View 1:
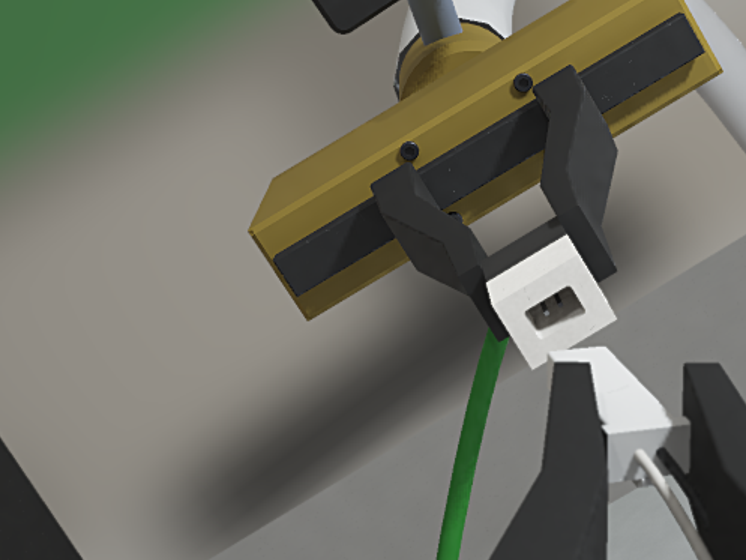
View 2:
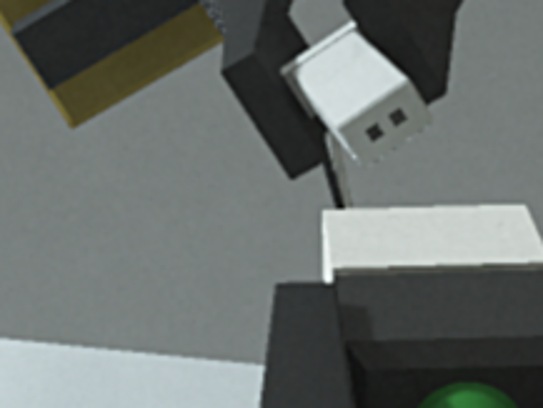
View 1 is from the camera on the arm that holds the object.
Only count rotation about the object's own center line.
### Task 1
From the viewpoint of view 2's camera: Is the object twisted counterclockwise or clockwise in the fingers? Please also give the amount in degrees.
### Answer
0°
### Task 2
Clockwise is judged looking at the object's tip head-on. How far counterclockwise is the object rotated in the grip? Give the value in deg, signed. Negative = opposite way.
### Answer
0
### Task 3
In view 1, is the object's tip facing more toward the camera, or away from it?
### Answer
Away
